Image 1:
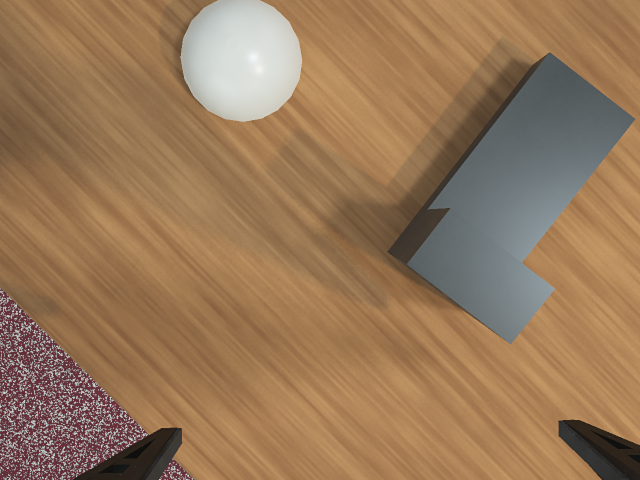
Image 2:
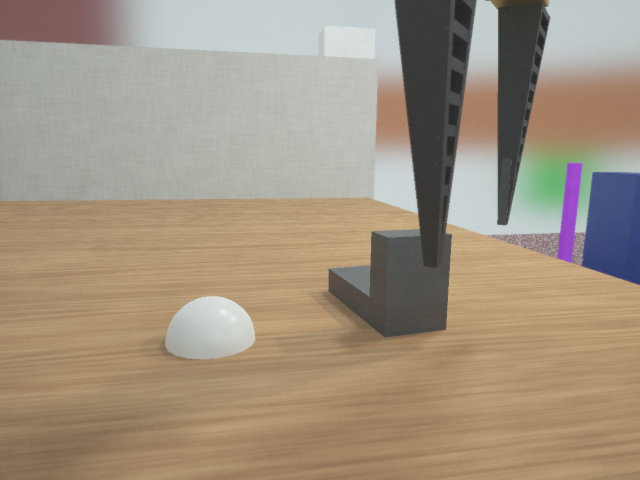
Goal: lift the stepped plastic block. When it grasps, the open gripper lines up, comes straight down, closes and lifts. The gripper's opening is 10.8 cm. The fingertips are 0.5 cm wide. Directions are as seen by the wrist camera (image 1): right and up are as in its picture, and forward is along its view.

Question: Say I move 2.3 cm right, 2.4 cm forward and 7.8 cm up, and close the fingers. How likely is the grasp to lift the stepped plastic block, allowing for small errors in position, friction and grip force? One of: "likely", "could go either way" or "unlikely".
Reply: unlikely

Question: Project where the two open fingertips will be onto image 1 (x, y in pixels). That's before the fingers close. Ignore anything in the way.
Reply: (268, 174) and (597, 165)

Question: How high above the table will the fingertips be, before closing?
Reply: 3.4 cm

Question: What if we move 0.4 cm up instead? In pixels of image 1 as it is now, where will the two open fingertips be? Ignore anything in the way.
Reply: (182, 420) and (557, 413)

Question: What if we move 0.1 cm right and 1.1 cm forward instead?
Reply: (193, 423) and (545, 416)

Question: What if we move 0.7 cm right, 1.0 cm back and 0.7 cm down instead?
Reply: (197, 475) and (598, 468)
